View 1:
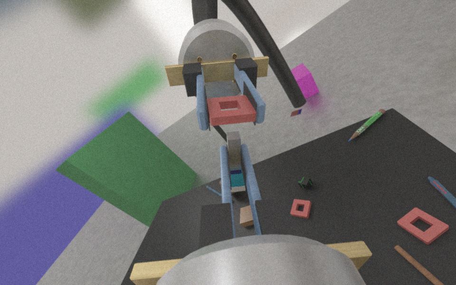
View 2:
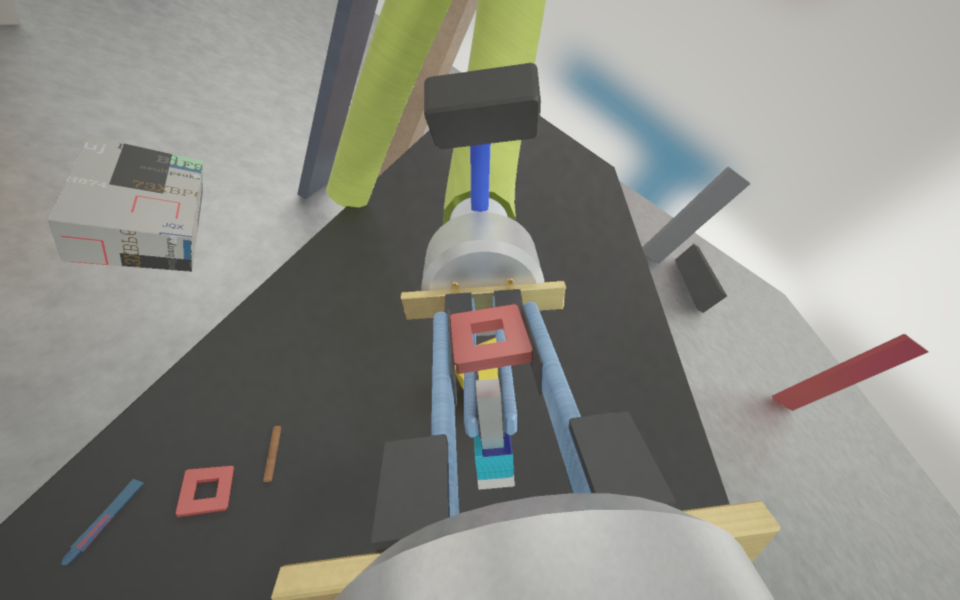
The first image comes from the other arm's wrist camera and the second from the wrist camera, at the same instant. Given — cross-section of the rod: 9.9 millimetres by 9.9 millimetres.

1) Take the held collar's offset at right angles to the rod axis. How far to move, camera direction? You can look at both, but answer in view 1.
3.7 mm away from the camera.

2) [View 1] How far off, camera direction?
3.7 mm too close to the camera.

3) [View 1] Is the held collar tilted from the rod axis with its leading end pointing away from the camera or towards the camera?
towards

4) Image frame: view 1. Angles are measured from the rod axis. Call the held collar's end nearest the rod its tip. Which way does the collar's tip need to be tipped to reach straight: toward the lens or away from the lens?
Away from the lens, by 3°.

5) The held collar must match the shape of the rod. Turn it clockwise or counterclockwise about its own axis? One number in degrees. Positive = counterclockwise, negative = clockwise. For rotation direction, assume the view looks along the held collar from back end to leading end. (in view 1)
-4

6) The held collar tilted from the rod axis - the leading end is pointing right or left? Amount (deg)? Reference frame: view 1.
2° left

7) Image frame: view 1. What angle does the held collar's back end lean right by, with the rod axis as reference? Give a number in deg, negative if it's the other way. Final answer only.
2

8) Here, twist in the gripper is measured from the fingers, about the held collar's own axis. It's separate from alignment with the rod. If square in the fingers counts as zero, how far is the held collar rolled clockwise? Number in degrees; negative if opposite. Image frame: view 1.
-2

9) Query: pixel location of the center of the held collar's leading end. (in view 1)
[229, 113]

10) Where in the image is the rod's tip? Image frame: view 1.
[233, 135]

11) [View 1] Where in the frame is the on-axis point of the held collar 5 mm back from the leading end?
[229, 106]

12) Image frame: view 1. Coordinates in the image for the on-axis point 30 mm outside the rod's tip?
[232, 100]

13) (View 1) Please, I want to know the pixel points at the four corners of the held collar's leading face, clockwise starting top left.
[207, 105], [245, 102], [256, 121], [210, 126]

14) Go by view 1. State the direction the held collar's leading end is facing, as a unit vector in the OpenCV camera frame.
[0.02, 0.79, 0.61]

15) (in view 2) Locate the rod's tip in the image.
[488, 388]

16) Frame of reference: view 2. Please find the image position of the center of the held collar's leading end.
[489, 342]

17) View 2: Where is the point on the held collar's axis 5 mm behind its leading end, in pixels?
[488, 333]

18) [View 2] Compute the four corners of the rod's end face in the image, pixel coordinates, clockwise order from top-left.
[475, 380], [498, 378], [500, 396], [476, 398]

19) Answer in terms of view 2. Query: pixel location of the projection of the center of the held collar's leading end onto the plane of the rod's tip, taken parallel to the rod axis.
[492, 381]

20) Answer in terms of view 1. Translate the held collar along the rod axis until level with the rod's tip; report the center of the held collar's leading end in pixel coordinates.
[231, 138]
